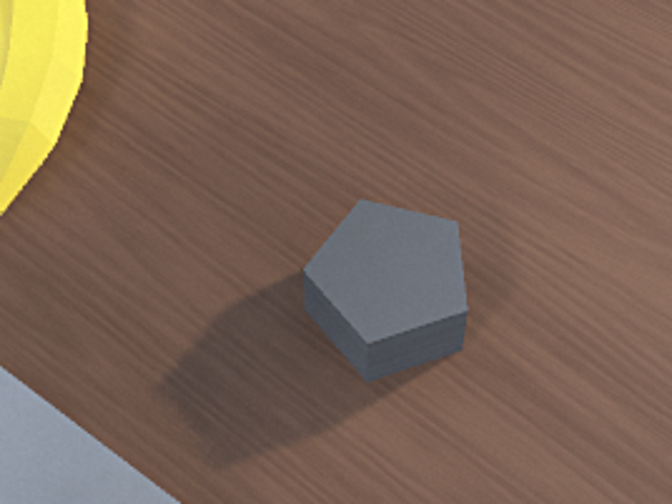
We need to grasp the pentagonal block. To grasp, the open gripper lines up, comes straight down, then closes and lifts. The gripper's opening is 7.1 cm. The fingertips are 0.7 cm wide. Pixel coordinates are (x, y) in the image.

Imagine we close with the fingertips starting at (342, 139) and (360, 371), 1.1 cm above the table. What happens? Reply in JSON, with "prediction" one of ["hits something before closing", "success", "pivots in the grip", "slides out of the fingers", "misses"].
{"prediction": "success"}
